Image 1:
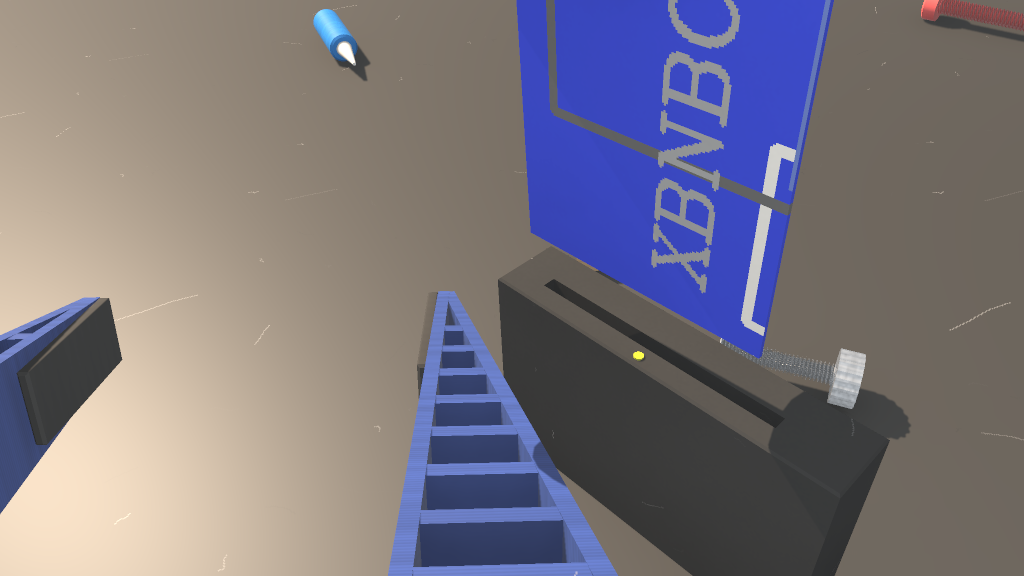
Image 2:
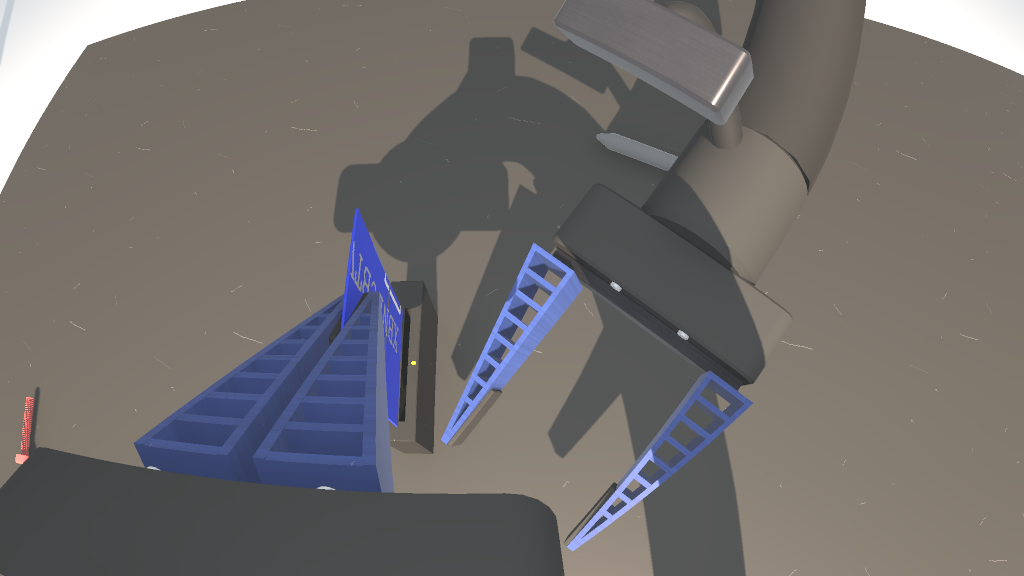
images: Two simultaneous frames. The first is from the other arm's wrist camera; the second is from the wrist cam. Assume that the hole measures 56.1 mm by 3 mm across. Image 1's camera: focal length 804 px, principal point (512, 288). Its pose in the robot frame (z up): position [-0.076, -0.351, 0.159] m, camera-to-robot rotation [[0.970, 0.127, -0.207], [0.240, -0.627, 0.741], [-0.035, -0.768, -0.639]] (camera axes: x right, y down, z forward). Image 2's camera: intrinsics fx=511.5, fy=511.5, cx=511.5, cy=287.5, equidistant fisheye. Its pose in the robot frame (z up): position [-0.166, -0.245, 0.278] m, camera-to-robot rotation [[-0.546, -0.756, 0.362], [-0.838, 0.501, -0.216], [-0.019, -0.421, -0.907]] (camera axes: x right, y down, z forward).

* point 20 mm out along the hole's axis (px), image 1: (661, 264)
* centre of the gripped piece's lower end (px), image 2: (399, 367)
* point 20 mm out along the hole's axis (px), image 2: (395, 349)
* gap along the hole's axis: 11.4 mm
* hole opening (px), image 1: (652, 345)
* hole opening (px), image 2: (404, 363)
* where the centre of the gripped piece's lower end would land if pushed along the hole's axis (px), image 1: (631, 333)
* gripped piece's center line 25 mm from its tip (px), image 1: (640, 177)
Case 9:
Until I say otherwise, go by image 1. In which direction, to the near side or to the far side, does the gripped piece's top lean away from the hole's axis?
near side
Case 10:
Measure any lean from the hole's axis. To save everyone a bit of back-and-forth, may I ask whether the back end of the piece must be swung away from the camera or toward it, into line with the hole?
Away
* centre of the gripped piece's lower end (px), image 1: (634, 288)
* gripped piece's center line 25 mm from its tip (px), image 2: (387, 349)
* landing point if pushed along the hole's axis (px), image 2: (404, 373)
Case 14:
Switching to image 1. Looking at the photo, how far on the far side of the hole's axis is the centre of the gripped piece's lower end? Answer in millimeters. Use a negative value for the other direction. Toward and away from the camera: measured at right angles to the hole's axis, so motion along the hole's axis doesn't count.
2.9
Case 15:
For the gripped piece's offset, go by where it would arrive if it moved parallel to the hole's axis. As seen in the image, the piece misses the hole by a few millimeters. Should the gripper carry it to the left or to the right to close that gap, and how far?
To the right, 4.4 mm
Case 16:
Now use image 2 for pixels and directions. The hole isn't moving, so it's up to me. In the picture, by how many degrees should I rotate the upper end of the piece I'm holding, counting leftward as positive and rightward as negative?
2.3°
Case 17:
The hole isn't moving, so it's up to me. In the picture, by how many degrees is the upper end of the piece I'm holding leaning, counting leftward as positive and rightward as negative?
-2.3°
